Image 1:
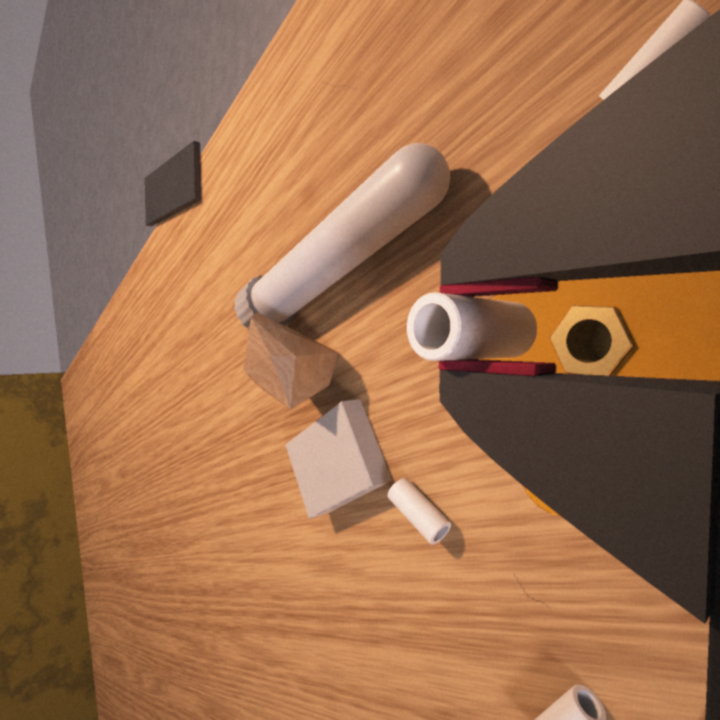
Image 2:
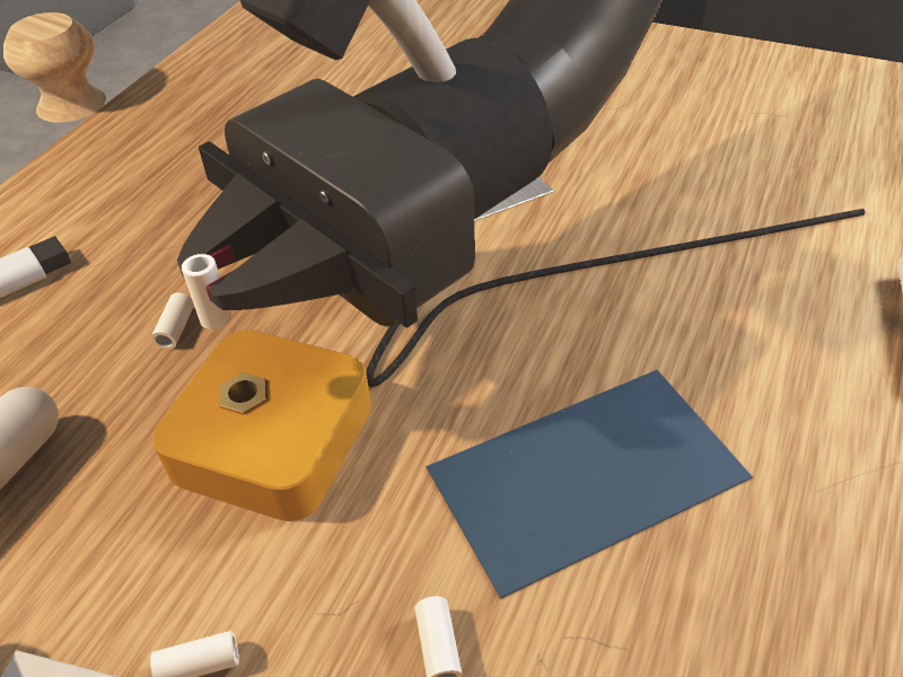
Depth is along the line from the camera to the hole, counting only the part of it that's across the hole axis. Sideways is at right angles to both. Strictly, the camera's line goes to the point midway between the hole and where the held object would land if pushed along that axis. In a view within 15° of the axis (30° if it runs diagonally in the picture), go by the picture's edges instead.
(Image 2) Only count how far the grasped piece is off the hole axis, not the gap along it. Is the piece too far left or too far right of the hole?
left
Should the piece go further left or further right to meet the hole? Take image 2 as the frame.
right
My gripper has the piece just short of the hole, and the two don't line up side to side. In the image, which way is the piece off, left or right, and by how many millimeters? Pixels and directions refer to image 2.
Left, 1.0 mm
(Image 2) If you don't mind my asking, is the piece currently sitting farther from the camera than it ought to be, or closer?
farther
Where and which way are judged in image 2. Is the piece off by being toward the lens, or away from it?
Away from the lens, 2.1 mm.
